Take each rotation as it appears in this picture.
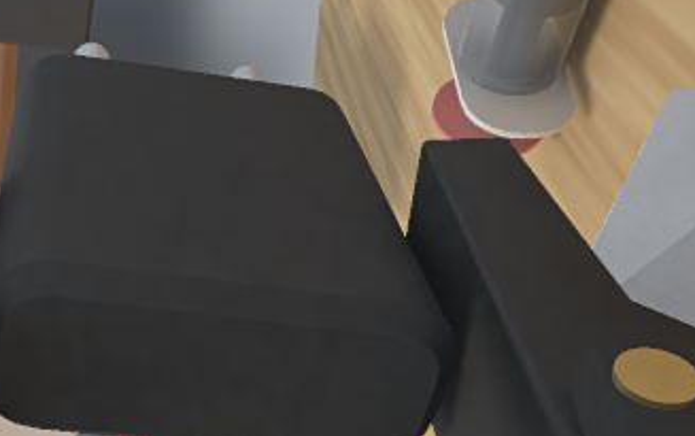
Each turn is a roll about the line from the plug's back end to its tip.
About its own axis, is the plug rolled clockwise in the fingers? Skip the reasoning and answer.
Yes
